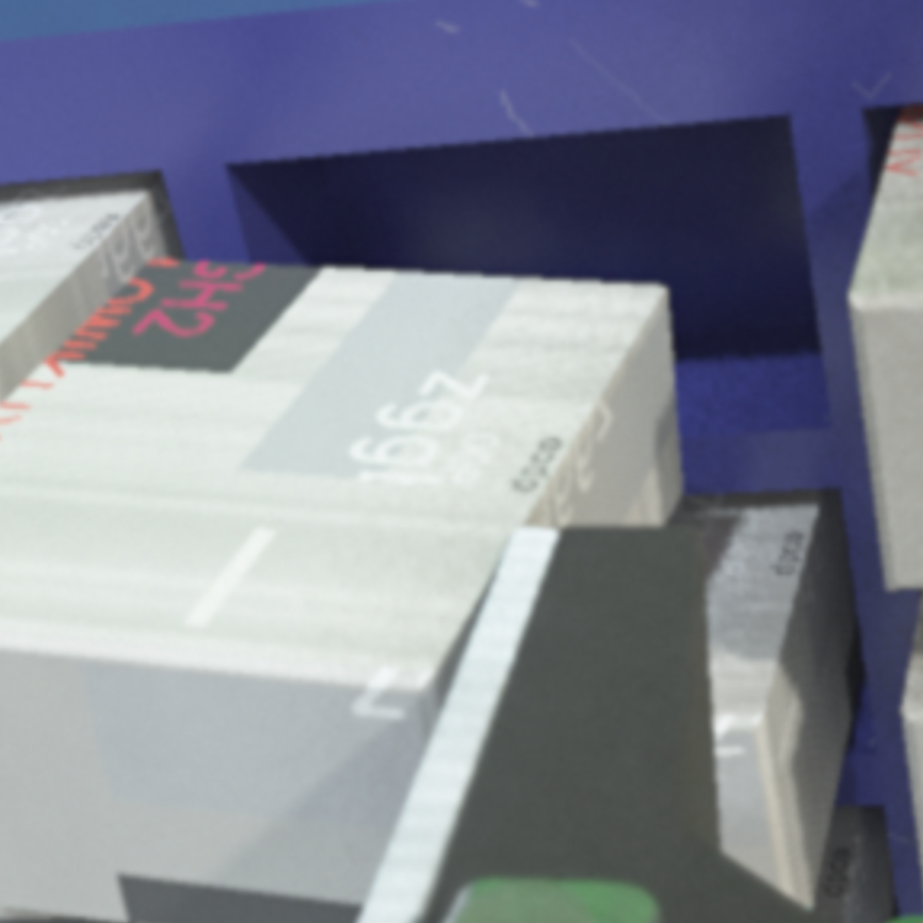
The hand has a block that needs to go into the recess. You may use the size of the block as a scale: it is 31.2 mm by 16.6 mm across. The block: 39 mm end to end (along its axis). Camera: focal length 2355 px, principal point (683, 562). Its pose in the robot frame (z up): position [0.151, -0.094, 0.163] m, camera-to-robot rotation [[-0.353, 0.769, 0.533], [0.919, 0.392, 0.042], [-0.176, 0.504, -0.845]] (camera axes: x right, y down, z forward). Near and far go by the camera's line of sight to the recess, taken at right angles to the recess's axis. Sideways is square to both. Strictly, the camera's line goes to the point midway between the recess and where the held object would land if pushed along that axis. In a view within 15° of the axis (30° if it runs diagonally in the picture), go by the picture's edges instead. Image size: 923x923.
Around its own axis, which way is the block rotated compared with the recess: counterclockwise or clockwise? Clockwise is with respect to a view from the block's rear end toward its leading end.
clockwise
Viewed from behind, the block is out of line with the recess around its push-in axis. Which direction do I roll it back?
Counterclockwise
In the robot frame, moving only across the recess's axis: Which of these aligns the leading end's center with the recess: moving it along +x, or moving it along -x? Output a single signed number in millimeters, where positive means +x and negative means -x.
-5
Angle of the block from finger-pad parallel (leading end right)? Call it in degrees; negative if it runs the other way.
8
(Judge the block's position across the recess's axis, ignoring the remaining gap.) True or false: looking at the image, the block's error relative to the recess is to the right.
False
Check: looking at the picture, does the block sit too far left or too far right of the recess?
Too far left
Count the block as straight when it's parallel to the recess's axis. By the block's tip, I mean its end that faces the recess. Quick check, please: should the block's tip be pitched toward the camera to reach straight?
No
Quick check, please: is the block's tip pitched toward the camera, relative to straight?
Yes
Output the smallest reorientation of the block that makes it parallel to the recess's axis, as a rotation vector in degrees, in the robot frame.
[-4, -4, 0]
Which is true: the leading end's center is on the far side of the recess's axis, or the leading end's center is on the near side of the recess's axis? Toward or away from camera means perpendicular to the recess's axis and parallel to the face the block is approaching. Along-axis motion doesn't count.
far side
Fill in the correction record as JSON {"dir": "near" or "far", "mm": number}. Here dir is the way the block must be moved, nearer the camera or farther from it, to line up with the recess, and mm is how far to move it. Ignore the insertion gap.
{"dir": "near", "mm": 5}
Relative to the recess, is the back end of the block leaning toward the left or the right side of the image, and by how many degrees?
Toward the left side, 3 degrees
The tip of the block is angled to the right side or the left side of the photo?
It is angled to the right side.
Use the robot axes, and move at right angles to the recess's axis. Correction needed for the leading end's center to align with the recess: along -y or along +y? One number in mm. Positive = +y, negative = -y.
3
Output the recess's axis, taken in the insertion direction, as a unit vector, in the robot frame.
[0.00, 0.00, -1.00]
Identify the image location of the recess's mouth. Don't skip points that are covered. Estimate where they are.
(530, 296)
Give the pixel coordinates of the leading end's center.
(423, 397)
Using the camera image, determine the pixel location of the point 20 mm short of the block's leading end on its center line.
(289, 579)
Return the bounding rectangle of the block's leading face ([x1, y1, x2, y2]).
[166, 264, 678, 528]
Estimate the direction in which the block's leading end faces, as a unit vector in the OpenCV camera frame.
[0.26, -0.53, 0.81]
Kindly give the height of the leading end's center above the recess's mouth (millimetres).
8
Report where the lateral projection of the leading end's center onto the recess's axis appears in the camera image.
(497, 355)
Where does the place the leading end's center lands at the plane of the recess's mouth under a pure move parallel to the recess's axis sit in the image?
(459, 337)
